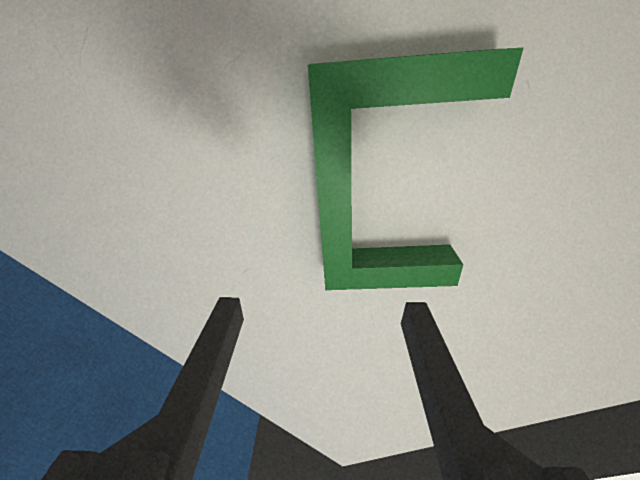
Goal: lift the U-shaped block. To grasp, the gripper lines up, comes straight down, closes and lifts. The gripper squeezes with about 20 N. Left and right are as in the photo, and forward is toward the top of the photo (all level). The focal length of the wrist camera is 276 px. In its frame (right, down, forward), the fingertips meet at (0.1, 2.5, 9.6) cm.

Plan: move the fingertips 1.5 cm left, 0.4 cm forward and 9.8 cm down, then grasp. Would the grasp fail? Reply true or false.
true

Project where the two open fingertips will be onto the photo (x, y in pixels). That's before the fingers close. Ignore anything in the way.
(256, 187) and (344, 189)

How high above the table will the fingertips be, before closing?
0.8 cm

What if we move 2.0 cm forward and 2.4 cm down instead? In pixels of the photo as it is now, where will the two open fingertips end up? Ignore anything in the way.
(250, 223) and (397, 226)

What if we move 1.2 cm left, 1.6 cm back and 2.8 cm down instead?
(237, 287) and (357, 290)
